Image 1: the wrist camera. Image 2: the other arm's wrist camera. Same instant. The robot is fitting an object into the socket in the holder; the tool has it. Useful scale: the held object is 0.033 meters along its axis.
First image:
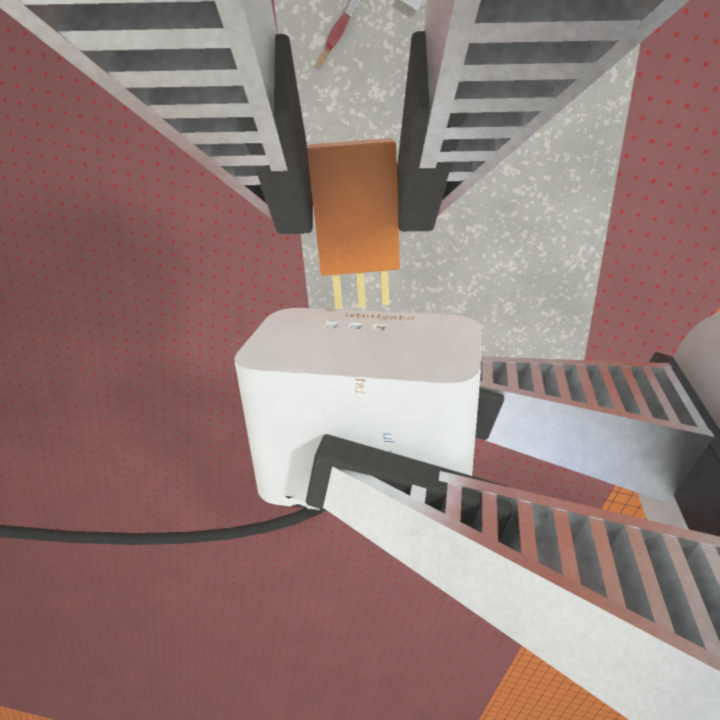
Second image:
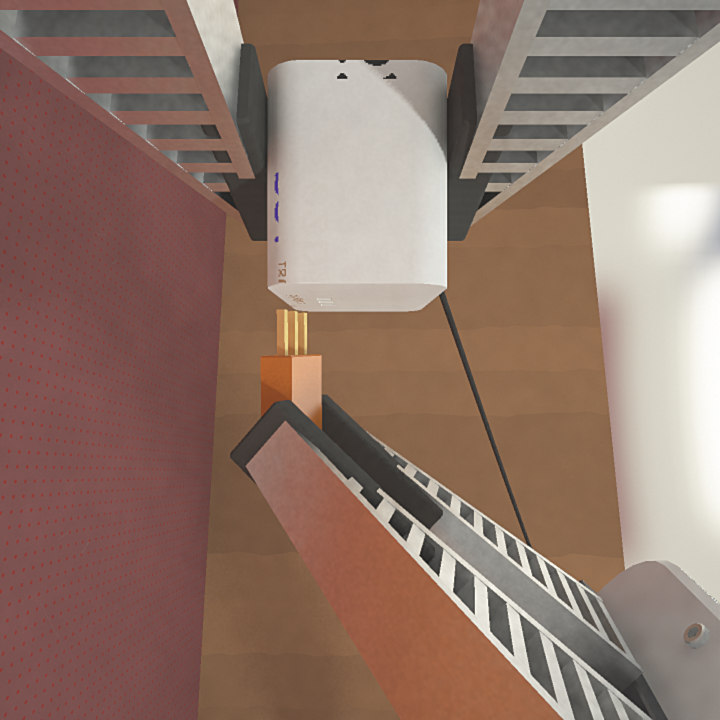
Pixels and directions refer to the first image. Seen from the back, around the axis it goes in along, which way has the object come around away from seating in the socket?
Counterclockwise
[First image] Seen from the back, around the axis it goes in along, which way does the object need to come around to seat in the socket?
Clockwise
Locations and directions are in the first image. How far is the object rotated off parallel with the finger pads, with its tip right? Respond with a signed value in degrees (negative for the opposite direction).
3
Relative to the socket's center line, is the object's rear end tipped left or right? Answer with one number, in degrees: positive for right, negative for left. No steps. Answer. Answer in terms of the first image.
-1
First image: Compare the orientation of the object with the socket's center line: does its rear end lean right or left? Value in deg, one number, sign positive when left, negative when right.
1
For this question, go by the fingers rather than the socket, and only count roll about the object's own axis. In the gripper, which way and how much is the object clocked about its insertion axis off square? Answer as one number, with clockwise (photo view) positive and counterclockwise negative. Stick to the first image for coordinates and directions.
-3°
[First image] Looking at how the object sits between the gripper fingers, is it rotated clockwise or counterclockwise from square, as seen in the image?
Counterclockwise
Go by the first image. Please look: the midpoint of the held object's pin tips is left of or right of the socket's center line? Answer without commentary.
right
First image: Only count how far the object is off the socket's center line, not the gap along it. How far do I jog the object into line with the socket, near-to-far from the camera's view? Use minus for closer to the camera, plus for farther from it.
-6.3 mm
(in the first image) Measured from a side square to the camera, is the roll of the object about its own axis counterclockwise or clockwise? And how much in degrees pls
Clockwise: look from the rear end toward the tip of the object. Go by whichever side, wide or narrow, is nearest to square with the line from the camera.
counterclockwise, 2°
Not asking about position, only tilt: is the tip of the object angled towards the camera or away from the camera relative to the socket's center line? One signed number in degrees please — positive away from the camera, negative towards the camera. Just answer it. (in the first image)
0
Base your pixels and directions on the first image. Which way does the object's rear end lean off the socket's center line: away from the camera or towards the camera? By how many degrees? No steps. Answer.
0°
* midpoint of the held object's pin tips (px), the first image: (362, 305)
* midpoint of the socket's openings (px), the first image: (355, 325)
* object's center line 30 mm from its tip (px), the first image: (352, 159)
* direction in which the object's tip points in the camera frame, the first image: [0.07, 0.87, 0.49]
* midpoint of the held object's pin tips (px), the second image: (292, 311)
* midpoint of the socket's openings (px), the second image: (326, 302)
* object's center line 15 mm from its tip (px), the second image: (293, 388)
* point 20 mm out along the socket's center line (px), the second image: (326, 404)
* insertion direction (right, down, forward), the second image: [0.00, -1.00, 0.00]
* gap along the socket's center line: 1.8 mm
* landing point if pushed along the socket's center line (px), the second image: (292, 302)
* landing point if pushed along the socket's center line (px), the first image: (362, 313)
